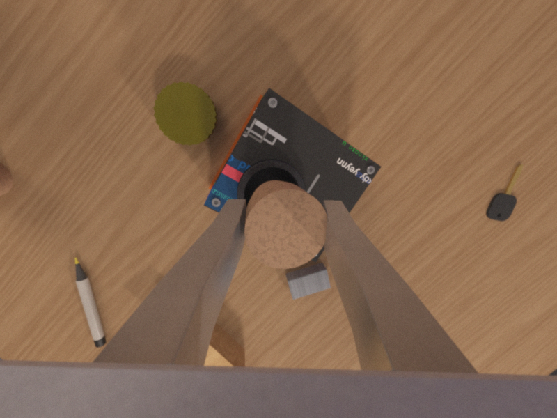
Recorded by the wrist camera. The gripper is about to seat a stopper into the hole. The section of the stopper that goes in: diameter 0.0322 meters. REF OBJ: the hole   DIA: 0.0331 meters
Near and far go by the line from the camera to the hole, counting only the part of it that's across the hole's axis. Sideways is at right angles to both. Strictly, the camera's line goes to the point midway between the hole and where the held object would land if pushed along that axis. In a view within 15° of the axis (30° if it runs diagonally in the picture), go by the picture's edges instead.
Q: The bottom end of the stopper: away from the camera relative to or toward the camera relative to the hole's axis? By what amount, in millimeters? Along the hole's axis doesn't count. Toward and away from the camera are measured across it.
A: Away, 1.7 mm
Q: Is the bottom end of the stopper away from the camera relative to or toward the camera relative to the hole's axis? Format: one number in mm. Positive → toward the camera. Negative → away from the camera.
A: -1.7
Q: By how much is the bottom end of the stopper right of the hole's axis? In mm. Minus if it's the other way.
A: -1.0
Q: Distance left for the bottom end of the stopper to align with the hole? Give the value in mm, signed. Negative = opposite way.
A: -1.0
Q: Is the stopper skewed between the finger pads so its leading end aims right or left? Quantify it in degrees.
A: Left, 10 degrees
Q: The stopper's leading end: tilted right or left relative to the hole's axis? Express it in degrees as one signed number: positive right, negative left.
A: 0
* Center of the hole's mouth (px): (272, 195)
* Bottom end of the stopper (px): (274, 203)
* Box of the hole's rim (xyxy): [244, 167, 299, 221]
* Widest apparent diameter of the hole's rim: 56 px
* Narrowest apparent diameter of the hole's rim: 54 px
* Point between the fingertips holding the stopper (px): (284, 215)
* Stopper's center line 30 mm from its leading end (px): (283, 222)
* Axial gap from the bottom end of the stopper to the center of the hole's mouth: 10.5 mm
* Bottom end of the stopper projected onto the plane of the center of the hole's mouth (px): (272, 198)
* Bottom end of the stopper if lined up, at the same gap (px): (274, 200)
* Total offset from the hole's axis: 2.0 mm
